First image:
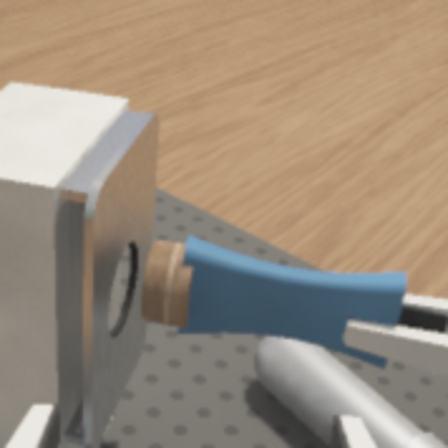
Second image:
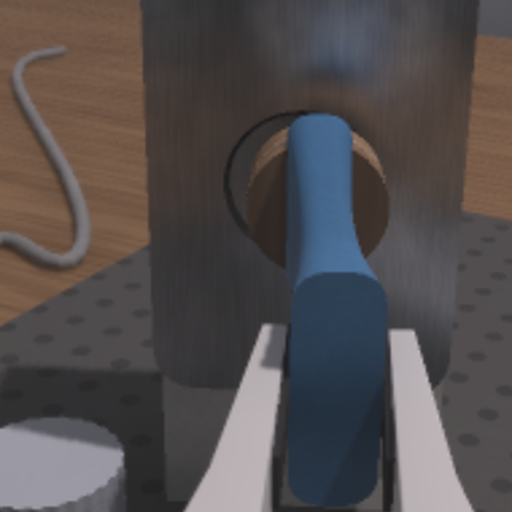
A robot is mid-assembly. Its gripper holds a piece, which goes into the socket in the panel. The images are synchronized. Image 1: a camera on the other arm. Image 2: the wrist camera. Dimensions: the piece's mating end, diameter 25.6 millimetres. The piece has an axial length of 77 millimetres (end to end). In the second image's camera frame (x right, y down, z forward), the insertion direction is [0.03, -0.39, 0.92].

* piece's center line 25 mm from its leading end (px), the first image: (228, 293)
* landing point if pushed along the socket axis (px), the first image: (127, 276)
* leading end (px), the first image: (149, 280)
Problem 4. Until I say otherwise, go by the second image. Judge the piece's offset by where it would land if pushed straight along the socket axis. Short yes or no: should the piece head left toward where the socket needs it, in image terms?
Yes
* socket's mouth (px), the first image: (124, 289)
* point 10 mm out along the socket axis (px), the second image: (299, 205)
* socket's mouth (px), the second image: (302, 186)
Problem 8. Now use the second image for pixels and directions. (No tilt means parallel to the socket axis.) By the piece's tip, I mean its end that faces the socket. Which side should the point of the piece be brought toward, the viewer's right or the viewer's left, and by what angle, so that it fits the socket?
The viewer's right, 4°
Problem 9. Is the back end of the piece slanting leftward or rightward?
It slants rightward.
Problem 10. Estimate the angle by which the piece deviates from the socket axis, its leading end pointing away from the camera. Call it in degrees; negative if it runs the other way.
1
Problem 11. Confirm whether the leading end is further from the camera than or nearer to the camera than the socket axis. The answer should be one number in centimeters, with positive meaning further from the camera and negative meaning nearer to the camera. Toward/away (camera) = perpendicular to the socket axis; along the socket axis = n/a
-0.35
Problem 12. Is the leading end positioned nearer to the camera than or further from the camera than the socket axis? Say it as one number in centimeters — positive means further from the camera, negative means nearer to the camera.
-0.35
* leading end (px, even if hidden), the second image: (315, 184)
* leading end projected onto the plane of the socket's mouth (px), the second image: (317, 171)
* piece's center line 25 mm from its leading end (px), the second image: (320, 234)
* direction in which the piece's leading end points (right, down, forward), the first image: [-0.98, -0.17, 0.10]
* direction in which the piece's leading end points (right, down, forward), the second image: [-0.04, -0.39, 0.92]
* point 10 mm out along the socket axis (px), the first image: (154, 296)
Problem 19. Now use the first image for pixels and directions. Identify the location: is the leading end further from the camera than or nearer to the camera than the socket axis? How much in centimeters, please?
further, 0.04 cm
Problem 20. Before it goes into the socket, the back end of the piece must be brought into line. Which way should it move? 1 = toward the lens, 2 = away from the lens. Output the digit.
1
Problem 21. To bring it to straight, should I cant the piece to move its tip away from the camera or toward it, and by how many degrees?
Tip away from the camera, 3°
